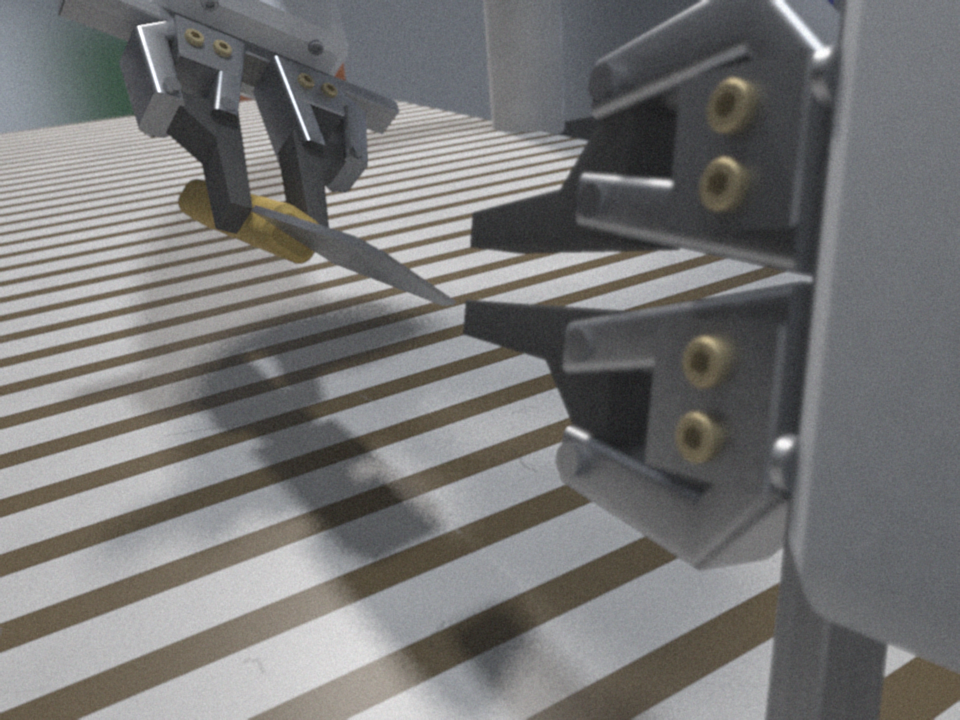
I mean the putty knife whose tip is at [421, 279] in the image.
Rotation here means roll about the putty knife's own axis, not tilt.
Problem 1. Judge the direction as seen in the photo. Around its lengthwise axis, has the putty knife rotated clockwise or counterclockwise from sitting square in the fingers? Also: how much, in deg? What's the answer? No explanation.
clockwise, 17 deg

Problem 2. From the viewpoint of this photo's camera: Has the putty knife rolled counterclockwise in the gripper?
no
